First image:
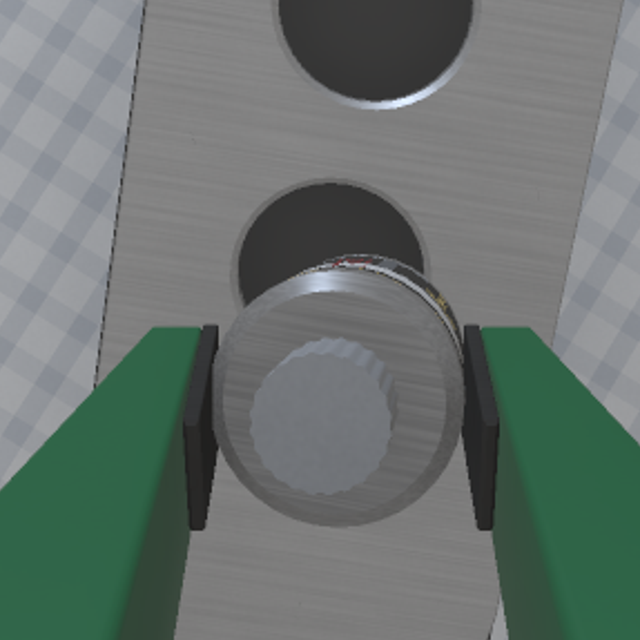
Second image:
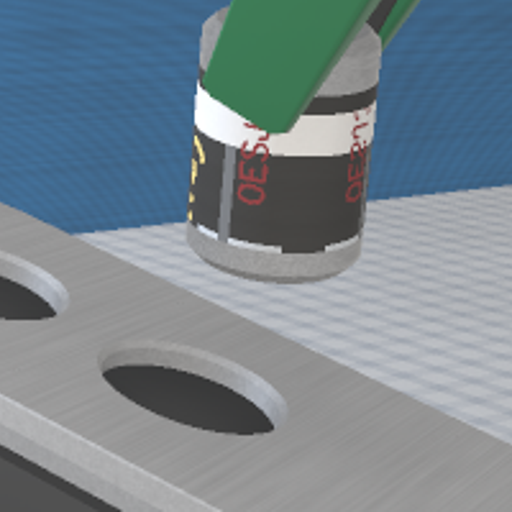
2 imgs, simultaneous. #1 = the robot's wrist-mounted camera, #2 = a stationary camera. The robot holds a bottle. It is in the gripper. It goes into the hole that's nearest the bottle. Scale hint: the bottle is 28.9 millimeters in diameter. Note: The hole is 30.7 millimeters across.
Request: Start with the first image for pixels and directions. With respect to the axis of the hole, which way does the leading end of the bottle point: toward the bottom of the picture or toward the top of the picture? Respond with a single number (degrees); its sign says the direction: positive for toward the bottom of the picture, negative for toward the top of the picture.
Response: 10
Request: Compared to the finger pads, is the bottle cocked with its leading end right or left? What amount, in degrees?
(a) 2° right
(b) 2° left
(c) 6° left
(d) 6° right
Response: d
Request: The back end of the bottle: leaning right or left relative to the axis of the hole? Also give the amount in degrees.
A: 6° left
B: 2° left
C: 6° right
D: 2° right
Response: A
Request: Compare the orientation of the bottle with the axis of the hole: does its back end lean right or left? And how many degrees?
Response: left, 6°
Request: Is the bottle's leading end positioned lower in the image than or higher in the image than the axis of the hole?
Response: lower
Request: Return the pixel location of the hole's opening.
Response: (330, 277)
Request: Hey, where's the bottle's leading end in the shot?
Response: (363, 354)
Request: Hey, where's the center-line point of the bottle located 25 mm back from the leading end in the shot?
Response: (346, 381)
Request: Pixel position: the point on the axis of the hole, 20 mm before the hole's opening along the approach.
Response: (329, 310)
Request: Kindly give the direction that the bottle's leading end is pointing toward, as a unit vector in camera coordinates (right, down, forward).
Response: [0.10, -0.02, 0.99]
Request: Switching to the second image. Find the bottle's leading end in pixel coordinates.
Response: (271, 254)
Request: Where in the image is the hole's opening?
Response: (192, 385)
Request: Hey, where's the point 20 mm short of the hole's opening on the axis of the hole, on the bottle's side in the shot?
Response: (226, 273)
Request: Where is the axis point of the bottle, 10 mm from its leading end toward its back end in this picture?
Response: (277, 196)
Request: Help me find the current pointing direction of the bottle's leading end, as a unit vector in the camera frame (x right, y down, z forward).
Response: [-0.07, 0.98, 0.20]
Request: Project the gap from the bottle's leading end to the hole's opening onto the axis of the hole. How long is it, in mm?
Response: 24.3 mm
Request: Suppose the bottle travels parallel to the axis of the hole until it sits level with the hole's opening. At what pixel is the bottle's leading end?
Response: (231, 388)
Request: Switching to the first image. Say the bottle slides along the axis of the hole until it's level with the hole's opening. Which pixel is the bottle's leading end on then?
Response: (360, 308)
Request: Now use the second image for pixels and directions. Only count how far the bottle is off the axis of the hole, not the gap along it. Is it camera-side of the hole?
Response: No.
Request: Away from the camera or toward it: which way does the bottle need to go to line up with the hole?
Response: toward
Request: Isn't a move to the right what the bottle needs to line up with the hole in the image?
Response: No
